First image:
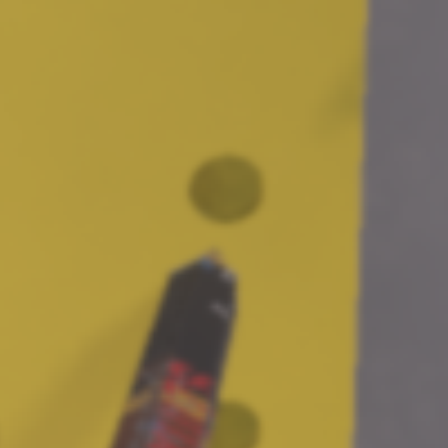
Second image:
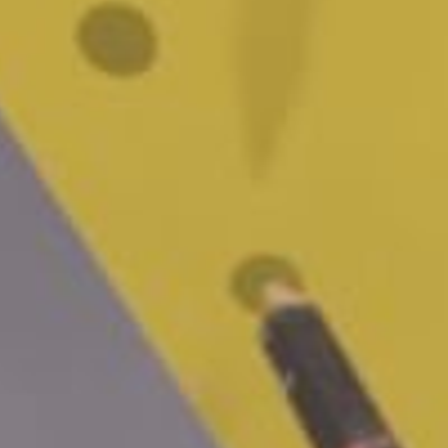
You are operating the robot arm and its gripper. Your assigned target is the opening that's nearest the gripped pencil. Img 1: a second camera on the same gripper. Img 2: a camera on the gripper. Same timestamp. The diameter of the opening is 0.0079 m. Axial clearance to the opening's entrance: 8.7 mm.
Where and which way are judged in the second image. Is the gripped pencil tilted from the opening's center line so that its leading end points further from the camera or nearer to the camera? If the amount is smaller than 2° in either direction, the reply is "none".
none

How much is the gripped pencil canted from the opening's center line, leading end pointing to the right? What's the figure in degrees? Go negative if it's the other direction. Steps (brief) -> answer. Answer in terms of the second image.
Leading end at [265, 280]
30 mm back along its center line: [332, 402]
If it were straight, that would be at [267, 402]
The difference has a component of 64.9 px to the right
At about 11.56 px/mm, that's 64.9 / 11.56 = 5.6 mm
Its rear end leans asin(5.6 / 30) = 11° that way, so its leading end points to the left
So: -11

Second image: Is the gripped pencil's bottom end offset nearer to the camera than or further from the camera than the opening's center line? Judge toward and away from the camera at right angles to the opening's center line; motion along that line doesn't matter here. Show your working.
The second image: leading end at [265, 280], opening at [266, 288]
The first image: leading end at [214, 251], opening at [226, 189]
Let g be the gap along the axis, d the offset away from the second image's camera, and s the offset to the right in the second image
s ≈ -0.1 mm
In the second image it looks -0.8 mm out along the axis: 0.35 g + 0.94 d = -0.8
In the first image it looks 6.0 mm out along the axis: 0.36 g - 0.68 d - 0.64 s = 6.0
Solving: g = 8.7 mm, d = -4.1 mm
So: nearer
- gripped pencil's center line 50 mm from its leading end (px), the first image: [166, 424]
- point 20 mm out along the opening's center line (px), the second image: [267, 362]
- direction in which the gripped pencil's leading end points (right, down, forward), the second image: [-0.32, -0.47, 0.82]
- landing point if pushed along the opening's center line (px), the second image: [264, 251]
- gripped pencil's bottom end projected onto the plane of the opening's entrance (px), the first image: [207, 222]

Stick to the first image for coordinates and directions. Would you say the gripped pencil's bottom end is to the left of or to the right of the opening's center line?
left

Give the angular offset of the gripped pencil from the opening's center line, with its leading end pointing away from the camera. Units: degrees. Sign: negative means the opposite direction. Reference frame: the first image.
8

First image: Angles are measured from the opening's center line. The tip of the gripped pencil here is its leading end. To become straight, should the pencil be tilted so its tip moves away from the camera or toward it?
It should be tilted so its tip moves toward the camera.
